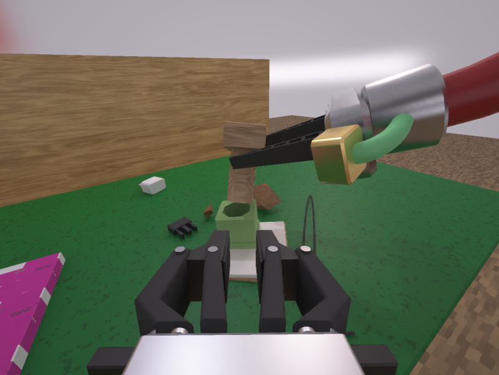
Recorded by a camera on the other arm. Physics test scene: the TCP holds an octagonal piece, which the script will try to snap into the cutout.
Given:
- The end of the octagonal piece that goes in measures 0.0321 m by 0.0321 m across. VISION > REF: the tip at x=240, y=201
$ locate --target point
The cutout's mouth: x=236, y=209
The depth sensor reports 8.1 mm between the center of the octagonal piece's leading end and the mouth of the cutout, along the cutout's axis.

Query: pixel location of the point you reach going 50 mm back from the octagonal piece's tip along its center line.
x=243, y=161

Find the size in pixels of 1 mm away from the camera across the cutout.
0.4

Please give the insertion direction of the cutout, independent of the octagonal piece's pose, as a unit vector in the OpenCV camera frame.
[0.12, 0.90, 0.43]

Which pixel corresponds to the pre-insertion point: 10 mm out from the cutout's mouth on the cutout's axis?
x=235, y=202

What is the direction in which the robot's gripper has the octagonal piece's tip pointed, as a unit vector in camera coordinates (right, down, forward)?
[-0.10, 0.99, 0.06]

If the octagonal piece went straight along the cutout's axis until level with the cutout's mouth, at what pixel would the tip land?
x=240, y=206

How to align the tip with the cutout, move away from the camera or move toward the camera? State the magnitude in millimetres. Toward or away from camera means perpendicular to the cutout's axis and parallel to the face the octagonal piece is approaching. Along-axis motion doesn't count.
Unclear from this view: somewhere between 10.0 mm toward and 1.0 mm away. I'd look again from closer, or from another side.

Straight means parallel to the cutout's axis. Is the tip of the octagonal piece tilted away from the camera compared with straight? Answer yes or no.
no

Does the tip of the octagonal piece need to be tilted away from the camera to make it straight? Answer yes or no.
yes

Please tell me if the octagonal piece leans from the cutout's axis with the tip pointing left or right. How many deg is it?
left, 14°

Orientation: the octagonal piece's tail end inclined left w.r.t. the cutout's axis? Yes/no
no

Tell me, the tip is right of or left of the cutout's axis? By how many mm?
right, 6.0 mm

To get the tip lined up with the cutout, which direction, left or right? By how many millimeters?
left, 6.0 mm
